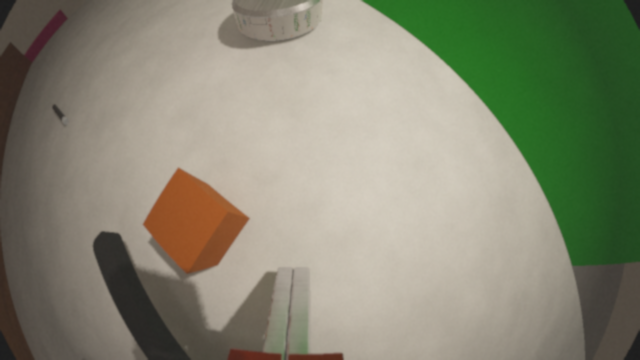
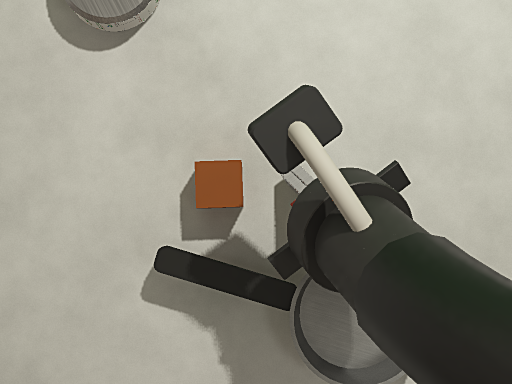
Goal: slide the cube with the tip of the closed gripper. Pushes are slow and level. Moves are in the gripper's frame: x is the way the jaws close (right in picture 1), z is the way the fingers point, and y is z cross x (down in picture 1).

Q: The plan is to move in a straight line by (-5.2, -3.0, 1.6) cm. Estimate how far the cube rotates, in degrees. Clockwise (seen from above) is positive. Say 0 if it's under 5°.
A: -29

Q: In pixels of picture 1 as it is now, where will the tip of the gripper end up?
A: (207, 213)
